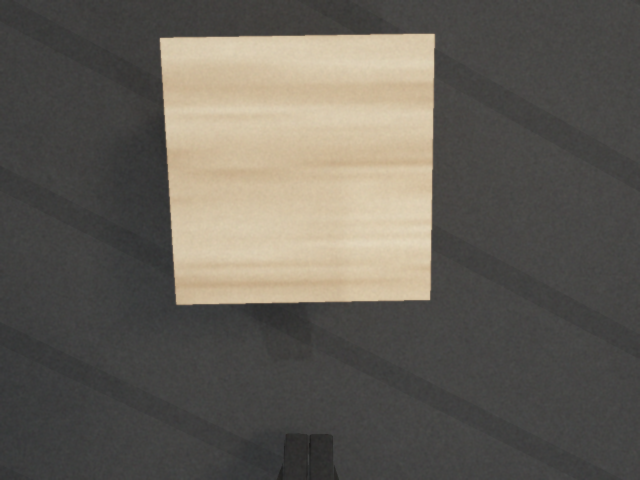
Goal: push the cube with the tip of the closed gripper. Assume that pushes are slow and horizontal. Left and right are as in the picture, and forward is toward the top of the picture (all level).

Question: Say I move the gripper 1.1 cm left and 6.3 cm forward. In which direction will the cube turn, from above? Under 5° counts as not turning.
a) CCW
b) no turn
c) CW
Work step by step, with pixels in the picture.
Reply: The push goes from (308, 444) to (265, 214).
In the picture, it goes mostly up.
The center of mass is at (303, 172).
The push's line passes left of the center of mass.
Pushing up, left of the center of mass, turns it clockwise.
Answer: c
